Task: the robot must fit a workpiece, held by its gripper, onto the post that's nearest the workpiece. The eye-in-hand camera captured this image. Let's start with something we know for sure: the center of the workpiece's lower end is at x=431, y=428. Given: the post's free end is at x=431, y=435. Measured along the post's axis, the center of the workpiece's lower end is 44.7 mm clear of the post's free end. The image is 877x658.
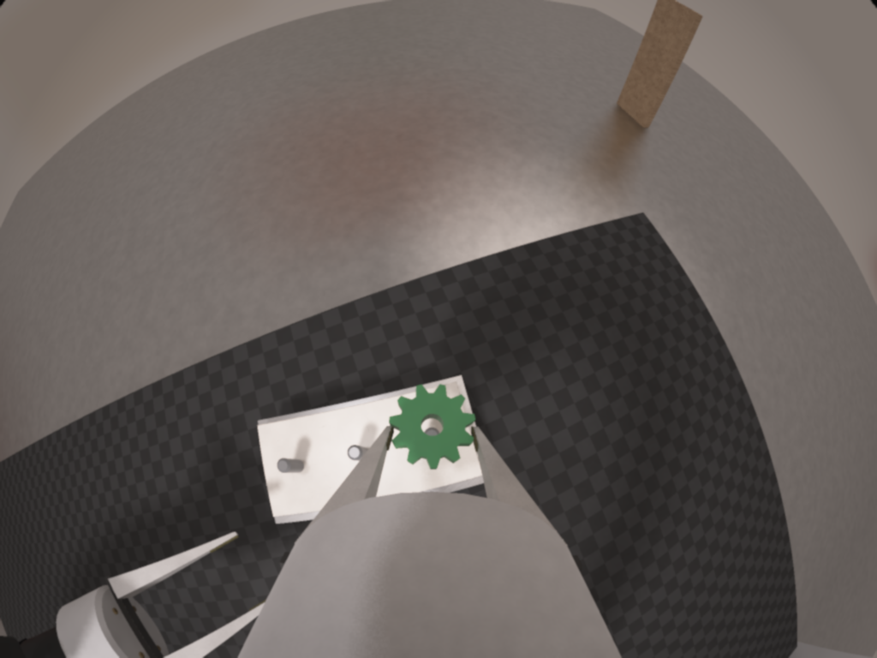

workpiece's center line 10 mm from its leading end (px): x=432, y=425
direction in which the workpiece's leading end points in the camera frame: [-0.05, 0.44, 0.90]
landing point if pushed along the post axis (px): x=431, y=434
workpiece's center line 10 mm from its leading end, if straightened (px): x=431, y=426
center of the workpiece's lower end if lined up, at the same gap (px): x=432, y=428
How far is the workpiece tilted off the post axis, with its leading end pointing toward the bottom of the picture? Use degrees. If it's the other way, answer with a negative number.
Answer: 4
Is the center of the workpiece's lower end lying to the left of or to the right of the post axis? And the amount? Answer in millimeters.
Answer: 0 mm
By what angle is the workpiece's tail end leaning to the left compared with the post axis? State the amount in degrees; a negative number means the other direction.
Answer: -1
